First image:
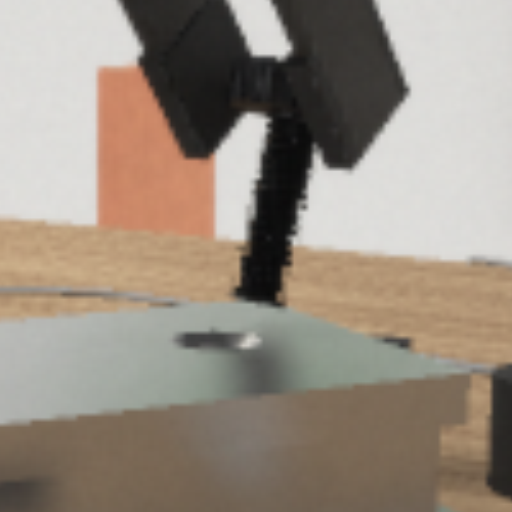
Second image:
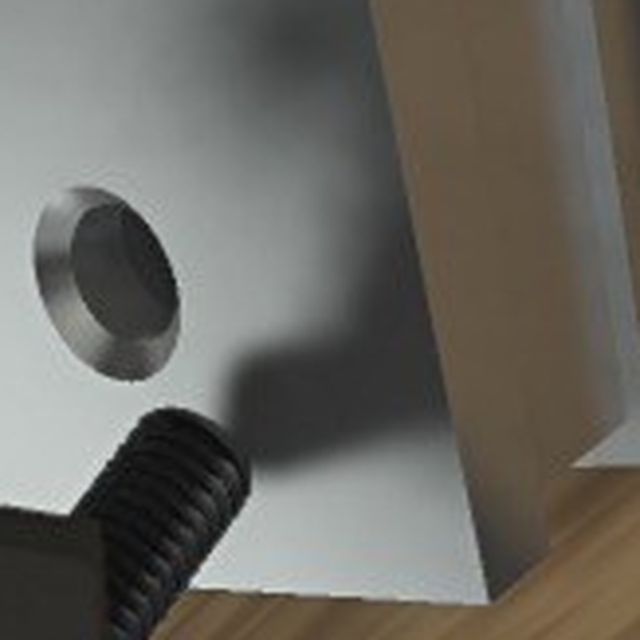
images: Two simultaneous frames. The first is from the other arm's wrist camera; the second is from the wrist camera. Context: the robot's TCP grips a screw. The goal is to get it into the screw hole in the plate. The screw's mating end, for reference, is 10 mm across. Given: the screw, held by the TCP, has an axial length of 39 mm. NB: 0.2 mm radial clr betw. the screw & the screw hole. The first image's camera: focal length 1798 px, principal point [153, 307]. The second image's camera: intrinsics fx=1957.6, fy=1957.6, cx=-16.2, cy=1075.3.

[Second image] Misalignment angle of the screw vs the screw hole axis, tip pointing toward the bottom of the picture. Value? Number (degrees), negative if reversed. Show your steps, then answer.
Tip at [195, 458]
10 mm back along its center line: [126, 553]
If it were straight, that would be at [104, 521]
The difference has a component of 38.6 px toward the bottom of the picture
At about 14.4 px/mm, that's 38.6 / 14.4 = 2.7 mm
Its back end leans asin(2.7 / 10) = 16° that way, so its tip points toward the top of the picture
Final answer: -16

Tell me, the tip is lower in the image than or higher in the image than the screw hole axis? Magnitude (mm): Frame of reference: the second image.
13.7 mm lower

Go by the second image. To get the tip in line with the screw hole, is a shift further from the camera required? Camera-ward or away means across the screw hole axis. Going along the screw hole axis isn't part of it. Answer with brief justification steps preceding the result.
The second image: tip at [195, 458], screw hole at [105, 286]
The first image: tip at [256, 303], screw hole at [215, 340]
Let g be the gap along the axis, d the offset away from the second image's camera, and s the offset downward in the second image
s ≈ 13.7 mm
In the second image it looks -0.2 mm out along the axis: 0.75 g + 0.66 d - 0.04 s = -0.2
In the first image it looks 6.2 mm out along the axis: 0.98 g - 0.14 d + 0.16 s = 6.2
Solving: g = 3.6 mm, d = -3.5 mm
Final answer: yes

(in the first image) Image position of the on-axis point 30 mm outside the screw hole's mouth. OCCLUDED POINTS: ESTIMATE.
[218, 151]

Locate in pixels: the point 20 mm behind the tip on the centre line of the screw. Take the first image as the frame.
[281, 184]

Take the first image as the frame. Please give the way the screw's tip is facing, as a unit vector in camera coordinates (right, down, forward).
[-0.21, 0.98, 0.01]

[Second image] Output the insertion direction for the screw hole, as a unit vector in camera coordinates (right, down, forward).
[0.69, -0.58, 0.44]

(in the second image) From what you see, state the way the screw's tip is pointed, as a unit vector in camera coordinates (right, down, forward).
[0.53, -0.78, 0.34]

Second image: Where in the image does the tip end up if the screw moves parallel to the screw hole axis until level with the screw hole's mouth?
[227, 436]

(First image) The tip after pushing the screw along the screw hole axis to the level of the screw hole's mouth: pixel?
[256, 325]

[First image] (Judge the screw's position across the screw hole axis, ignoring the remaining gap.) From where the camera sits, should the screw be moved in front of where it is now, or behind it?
in front

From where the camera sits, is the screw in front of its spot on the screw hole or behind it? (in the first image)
behind

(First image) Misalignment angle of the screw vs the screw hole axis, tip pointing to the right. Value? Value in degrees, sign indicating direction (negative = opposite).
-11

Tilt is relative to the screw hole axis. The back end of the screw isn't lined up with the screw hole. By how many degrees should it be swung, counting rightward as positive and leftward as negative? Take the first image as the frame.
-11°
